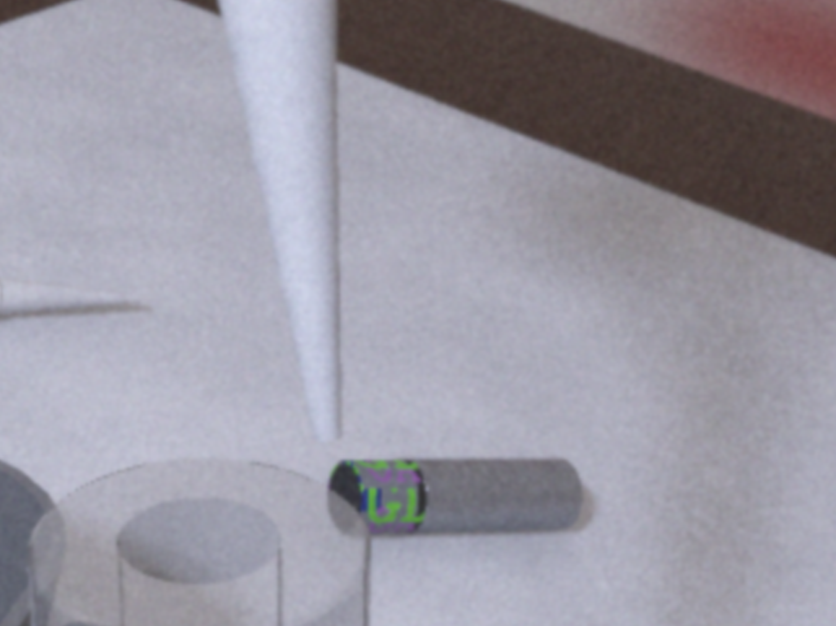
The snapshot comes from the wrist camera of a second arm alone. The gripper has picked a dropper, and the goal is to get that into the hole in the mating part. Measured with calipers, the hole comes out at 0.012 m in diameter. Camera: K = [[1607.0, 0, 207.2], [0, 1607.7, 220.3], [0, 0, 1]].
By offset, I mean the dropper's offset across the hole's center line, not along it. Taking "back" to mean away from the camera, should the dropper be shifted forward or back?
forward

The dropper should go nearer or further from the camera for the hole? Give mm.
Nearer, 5.5 mm.

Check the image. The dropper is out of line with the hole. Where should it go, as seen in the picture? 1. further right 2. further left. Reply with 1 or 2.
2

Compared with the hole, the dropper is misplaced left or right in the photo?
Right

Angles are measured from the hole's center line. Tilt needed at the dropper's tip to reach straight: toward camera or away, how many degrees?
Away, 14°

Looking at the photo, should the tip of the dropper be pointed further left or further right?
It should be pointed further left.

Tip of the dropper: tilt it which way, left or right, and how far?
6° to the left

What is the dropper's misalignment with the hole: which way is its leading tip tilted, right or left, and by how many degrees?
Right, 6 degrees
